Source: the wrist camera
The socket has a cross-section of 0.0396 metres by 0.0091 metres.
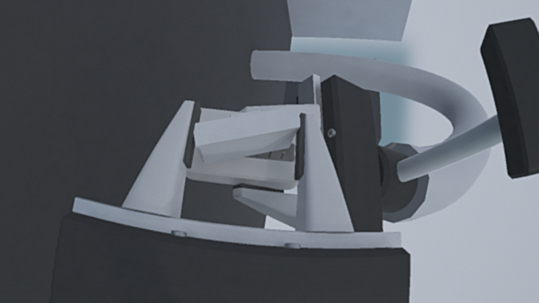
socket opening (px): [251, 148]
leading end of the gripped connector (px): [245, 147]
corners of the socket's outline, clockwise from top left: [209, 134], [295, 143], [294, 162], [207, 152]
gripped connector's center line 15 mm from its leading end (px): [246, 134]
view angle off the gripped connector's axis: 20°
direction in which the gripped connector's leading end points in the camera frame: [-0.07, 0.47, 0.88]
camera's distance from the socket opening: 13.4 cm
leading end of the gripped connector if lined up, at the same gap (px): [251, 146]
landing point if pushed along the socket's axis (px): [245, 148]
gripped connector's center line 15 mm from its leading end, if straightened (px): [246, 134]
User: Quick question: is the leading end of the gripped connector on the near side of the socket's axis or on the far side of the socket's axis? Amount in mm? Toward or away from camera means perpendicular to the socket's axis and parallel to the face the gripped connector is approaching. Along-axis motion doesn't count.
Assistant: 0.7 mm to the near side
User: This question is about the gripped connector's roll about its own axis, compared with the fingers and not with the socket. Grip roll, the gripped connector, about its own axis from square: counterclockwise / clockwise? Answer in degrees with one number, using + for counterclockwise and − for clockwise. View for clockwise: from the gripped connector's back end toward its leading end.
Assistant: +18
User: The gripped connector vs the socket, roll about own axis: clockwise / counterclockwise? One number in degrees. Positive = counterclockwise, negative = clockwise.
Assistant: +18
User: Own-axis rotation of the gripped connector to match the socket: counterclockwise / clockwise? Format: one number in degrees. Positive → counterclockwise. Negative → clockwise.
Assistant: -18
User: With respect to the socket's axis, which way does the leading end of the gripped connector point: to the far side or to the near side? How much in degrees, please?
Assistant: 0°
